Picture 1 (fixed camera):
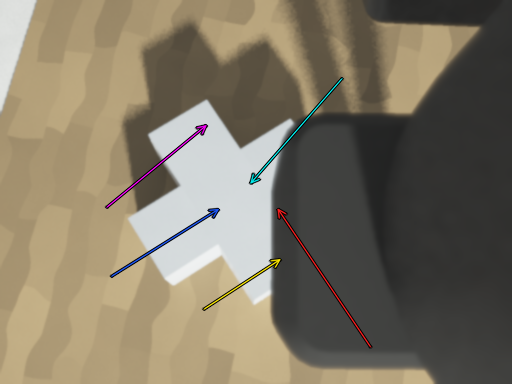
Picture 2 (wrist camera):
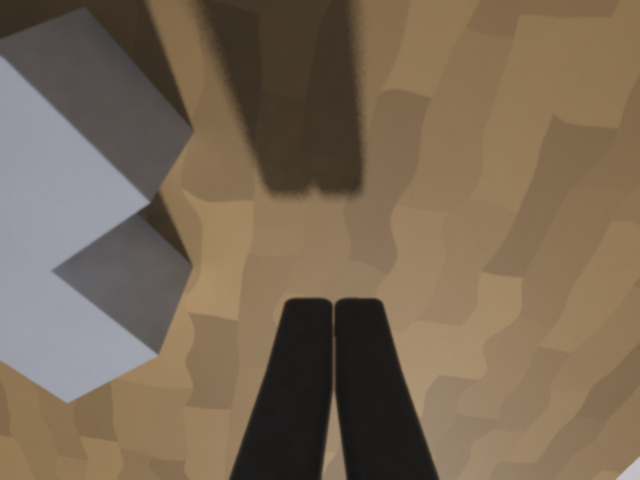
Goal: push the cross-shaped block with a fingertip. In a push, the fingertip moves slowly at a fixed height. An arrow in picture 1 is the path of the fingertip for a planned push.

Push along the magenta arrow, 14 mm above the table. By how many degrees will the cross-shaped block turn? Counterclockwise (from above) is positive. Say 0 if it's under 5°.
-38
